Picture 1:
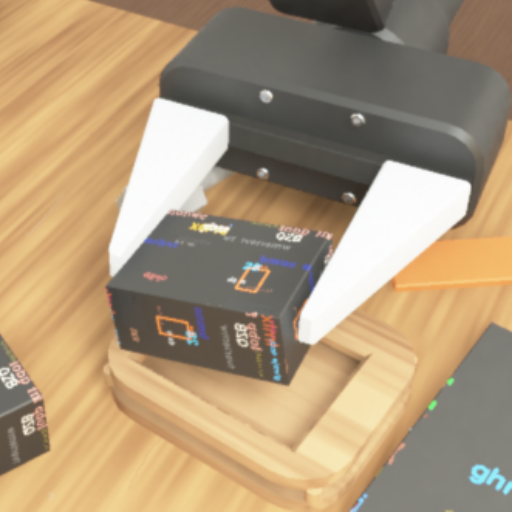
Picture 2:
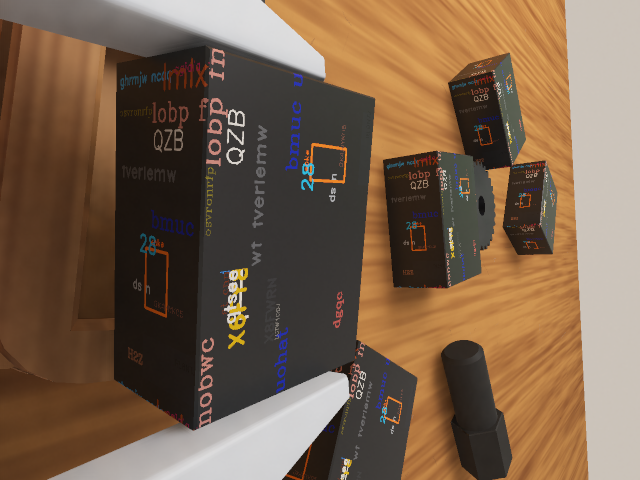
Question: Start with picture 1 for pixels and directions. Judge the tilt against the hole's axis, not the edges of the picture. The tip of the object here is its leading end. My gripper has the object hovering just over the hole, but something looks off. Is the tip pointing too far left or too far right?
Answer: Too far right.
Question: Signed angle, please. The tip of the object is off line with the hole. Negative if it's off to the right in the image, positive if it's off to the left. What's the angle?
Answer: -8°
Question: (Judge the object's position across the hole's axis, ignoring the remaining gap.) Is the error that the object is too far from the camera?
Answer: Yes
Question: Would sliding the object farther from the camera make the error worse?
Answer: Yes
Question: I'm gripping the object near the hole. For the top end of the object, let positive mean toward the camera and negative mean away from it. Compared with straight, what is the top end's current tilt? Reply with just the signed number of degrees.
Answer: -6
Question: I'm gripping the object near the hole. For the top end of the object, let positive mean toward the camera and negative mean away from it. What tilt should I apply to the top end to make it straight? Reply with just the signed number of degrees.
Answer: 6
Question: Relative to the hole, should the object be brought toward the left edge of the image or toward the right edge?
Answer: It should be brought toward the right edge.
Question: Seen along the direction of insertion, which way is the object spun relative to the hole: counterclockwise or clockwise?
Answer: It's spun counterclockwise.
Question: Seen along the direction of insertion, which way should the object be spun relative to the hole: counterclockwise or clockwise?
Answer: It should be spun clockwise.
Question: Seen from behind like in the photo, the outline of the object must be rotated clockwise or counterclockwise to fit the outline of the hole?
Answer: clockwise
